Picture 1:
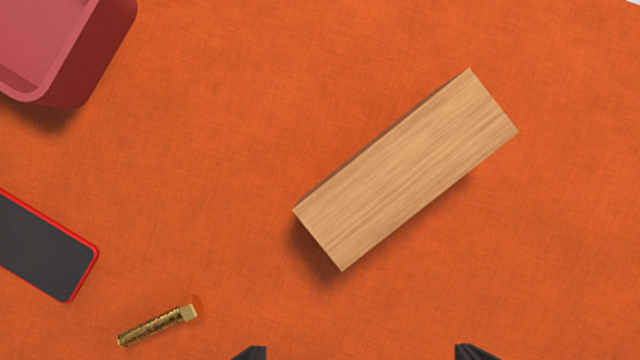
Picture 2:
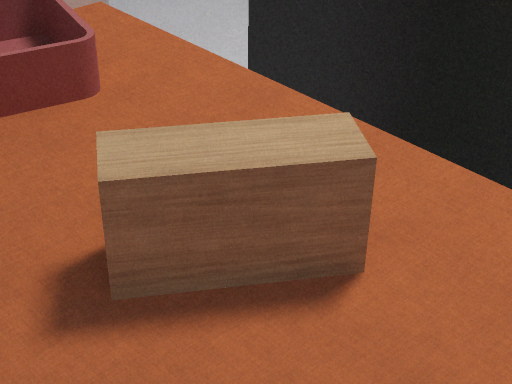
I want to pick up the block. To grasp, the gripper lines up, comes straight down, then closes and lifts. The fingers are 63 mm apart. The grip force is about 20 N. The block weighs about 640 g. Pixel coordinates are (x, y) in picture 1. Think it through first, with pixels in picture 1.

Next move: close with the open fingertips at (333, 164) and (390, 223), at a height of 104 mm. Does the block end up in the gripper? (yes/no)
Way in: clear.
Between the pads: nothing. They close 9 mm short of it.
Answer: no
